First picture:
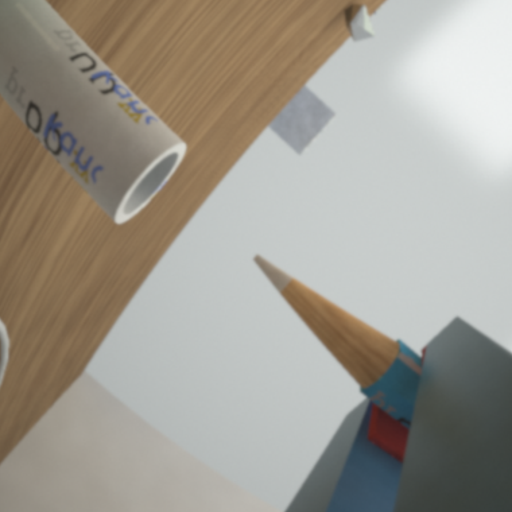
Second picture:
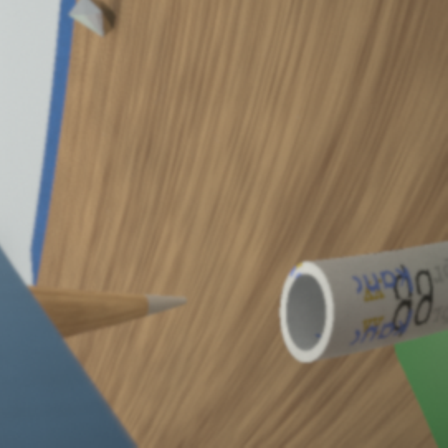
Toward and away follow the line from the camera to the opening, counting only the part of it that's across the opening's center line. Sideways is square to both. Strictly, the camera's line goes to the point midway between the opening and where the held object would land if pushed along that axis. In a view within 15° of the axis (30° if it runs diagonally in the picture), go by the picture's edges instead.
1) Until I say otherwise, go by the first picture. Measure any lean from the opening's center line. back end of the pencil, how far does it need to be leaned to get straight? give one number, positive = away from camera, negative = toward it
+5°

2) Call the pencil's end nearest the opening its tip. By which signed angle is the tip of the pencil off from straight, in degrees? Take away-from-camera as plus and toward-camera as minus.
+5°

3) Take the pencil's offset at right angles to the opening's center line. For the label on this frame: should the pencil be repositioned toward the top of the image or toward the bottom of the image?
Bottom

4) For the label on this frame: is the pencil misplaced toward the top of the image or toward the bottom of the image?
Top

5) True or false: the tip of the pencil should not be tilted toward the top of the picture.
True

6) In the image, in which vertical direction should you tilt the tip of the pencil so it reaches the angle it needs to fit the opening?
Down

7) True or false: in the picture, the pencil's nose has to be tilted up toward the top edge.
False

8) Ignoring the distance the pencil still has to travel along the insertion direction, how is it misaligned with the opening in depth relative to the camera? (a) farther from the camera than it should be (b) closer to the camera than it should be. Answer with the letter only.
a

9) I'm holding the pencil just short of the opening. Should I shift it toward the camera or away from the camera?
I should shift it toward the camera.
